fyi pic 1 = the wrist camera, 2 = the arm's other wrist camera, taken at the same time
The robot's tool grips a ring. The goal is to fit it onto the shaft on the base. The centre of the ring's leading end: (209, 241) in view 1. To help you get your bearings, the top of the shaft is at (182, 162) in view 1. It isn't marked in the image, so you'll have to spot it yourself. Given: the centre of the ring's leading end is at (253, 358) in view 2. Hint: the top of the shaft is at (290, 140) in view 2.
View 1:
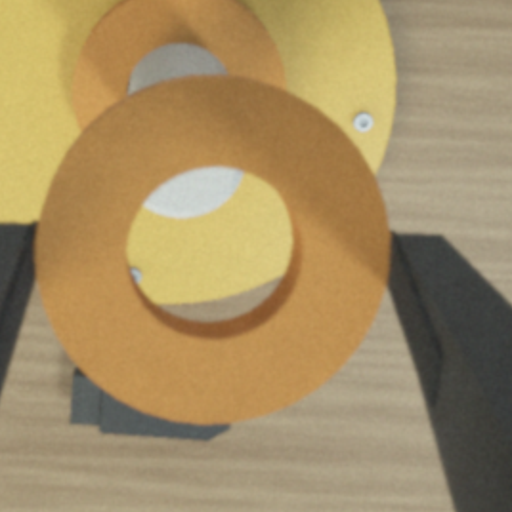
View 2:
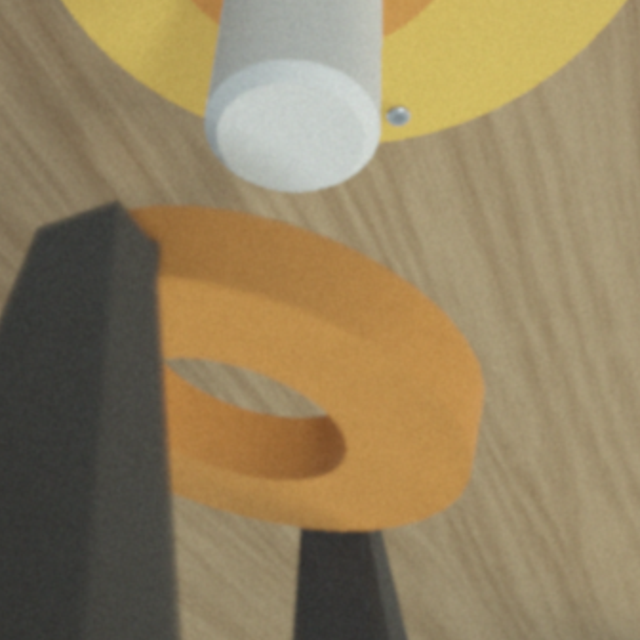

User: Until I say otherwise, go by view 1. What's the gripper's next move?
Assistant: Tilt the ring's back end 4° left and 10° away from the camera, pivoting on its leading end. Shift the ring 3.8 mm left. Then push it straight on.
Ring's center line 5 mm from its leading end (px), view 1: (212, 248)
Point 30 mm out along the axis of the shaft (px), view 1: (184, 221)
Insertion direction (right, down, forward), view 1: [-0.02, -0.31, 0.95]
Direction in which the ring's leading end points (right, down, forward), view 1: [-0.07, -0.13, 0.99]
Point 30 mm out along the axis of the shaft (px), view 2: (274, 316)
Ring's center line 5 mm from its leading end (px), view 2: (241, 395)
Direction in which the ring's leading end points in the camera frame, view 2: [0.28, -0.81, 0.52]
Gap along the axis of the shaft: 38.3 mm
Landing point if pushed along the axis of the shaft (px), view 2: (277, 121)
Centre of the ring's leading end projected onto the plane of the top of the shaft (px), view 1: (201, 161)
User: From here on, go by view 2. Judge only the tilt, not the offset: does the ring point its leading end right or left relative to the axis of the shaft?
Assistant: Right
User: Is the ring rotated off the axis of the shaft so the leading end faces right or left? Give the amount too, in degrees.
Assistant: Right, 11°
